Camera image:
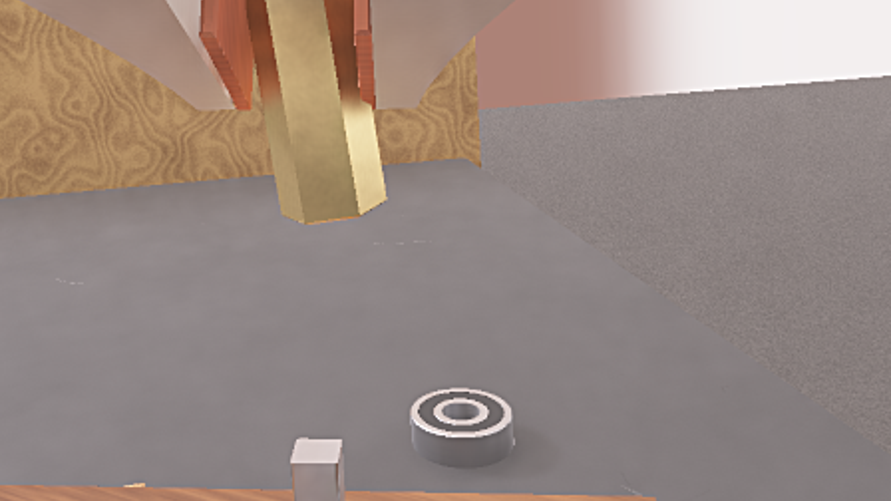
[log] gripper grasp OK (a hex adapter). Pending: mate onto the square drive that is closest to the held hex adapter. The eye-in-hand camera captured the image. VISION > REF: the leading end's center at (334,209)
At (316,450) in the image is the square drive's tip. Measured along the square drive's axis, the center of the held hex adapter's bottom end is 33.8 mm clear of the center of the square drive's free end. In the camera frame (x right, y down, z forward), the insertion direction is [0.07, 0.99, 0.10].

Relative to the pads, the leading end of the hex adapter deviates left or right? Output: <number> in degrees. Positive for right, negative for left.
9
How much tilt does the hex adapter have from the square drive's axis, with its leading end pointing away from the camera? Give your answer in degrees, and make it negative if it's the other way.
-1
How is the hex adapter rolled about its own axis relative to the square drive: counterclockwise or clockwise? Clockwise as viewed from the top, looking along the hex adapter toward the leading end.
clockwise
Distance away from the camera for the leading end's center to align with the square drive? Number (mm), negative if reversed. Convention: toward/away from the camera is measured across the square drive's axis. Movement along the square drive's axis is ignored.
1.9
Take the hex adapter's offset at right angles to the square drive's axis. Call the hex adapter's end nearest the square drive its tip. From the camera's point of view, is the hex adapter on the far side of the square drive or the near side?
The near side
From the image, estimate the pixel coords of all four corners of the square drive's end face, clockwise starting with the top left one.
(296,438), (342,439), (337,463), (290,463)
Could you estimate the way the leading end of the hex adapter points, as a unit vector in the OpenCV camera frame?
[0.17, 0.98, 0.08]
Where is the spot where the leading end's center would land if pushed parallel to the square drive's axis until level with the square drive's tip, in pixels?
(349,456)
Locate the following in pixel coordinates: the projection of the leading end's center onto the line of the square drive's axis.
(300,207)
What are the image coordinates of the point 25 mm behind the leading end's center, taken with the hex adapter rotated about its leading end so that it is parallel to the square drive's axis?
(322,17)
